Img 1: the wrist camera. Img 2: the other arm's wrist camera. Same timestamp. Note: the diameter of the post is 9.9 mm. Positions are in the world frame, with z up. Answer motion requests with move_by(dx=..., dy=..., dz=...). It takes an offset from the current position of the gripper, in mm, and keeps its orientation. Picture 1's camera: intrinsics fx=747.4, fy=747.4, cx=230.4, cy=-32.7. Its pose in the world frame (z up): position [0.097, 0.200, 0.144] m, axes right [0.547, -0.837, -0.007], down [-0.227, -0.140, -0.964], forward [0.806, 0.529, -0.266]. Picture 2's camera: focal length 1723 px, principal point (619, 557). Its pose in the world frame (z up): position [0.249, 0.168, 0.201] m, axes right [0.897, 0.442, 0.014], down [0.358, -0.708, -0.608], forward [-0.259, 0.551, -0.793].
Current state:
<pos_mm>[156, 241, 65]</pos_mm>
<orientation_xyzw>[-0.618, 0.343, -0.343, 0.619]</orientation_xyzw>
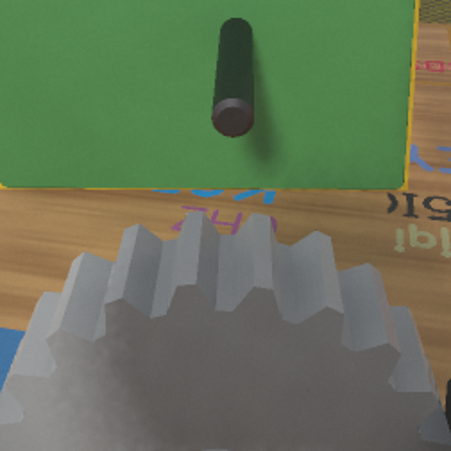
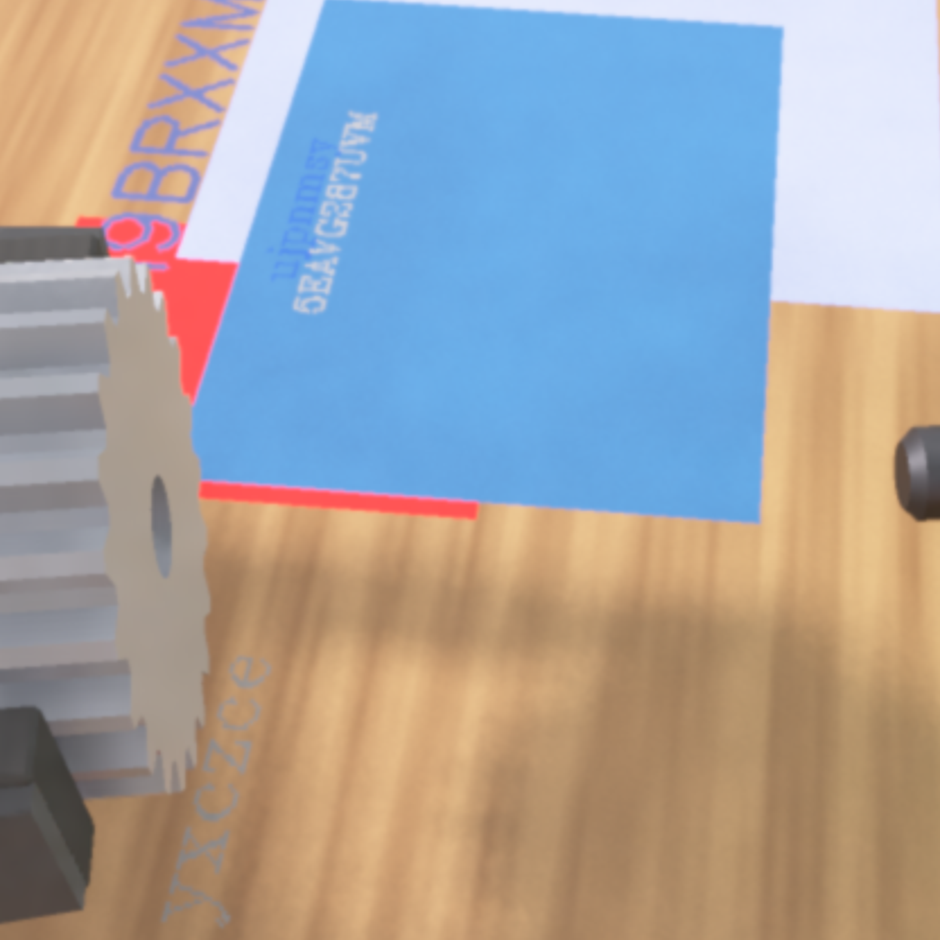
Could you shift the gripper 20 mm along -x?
move_by(dx=-20, dy=0, dz=0)
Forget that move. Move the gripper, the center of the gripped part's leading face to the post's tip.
move_by(dx=64, dy=40, dz=0)
